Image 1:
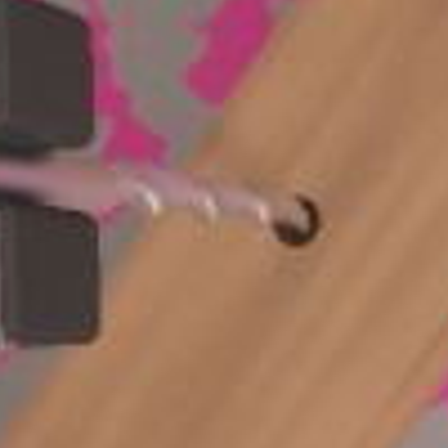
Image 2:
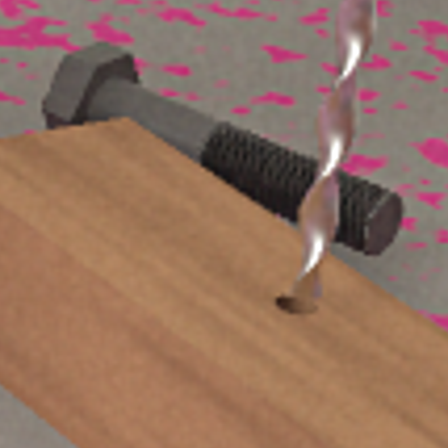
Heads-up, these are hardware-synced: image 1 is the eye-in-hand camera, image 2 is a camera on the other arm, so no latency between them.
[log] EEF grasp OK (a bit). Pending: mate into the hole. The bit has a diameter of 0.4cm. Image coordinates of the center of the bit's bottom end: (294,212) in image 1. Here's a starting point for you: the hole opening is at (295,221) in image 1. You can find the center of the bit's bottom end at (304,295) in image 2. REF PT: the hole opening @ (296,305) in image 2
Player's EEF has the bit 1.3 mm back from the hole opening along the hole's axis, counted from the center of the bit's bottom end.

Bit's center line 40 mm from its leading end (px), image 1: (68,184)
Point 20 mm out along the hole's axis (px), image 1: (223,205)
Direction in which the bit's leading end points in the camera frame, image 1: [0.36, -0.11, 0.93]
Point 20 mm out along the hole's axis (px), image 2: (329,120)
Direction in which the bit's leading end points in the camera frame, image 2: [-0.15, 0.94, 0.29]
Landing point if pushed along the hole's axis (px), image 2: (302,307)
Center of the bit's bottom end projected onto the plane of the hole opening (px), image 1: (298,213)

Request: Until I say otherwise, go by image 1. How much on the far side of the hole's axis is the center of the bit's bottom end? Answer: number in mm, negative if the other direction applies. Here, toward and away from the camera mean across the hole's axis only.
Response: -0.1

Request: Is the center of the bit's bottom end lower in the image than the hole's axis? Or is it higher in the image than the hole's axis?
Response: Higher

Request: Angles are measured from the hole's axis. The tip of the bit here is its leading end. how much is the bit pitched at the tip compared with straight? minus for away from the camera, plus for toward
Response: +6°

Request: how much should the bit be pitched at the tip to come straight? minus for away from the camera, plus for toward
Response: -6°

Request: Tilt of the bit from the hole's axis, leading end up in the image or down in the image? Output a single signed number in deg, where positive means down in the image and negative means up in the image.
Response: -2
